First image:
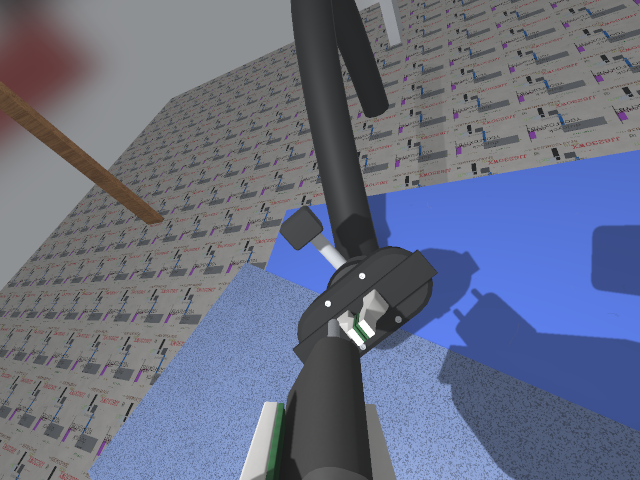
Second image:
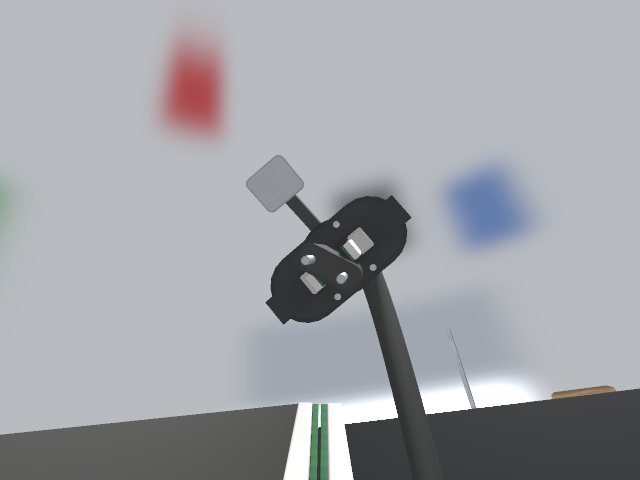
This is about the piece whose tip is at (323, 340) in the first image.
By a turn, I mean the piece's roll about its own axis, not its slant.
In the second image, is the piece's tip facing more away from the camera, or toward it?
Toward

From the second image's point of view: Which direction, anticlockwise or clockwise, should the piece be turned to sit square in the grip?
Clockwise

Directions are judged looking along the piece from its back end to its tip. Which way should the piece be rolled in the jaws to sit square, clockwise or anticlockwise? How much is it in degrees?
23° anticlockwise

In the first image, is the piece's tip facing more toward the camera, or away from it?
Away

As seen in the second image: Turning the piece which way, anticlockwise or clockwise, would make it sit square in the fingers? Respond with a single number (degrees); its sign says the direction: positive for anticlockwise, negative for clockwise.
-23
